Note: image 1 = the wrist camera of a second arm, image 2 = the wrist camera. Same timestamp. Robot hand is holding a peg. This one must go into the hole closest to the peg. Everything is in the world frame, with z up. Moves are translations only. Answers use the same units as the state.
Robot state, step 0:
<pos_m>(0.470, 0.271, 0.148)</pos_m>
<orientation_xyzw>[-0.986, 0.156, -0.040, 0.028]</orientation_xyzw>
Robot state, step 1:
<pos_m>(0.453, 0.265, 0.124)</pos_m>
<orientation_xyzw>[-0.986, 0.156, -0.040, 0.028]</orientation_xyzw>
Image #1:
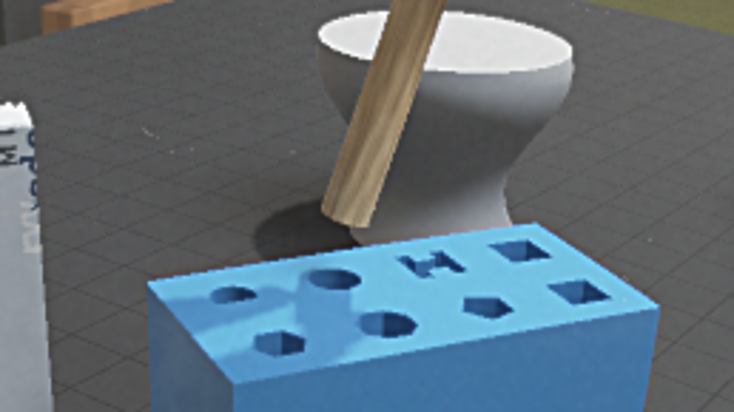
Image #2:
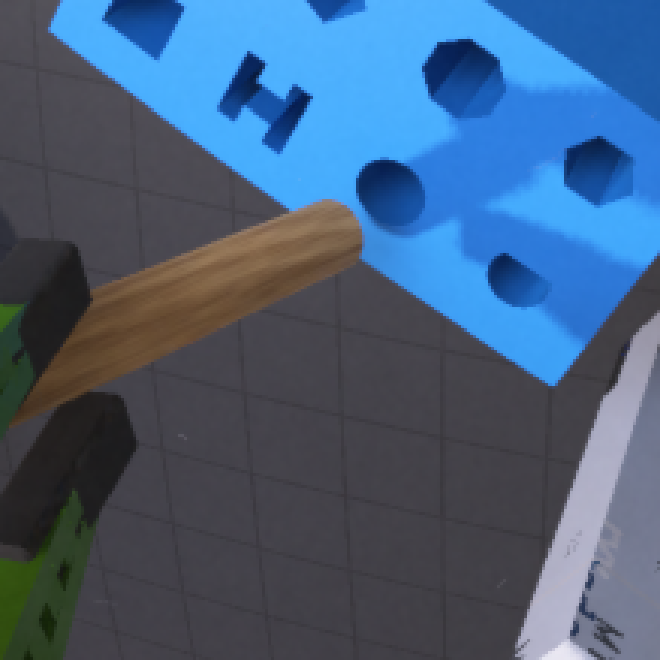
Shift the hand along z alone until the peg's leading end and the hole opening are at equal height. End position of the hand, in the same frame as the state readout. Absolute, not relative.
(0.453, 0.265, 0.112)
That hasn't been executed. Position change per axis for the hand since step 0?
(-0.017, -0.006, -0.024)
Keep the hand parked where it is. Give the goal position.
(0.453, 0.265, 0.124)
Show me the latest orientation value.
[-0.986, 0.156, -0.040, 0.028]
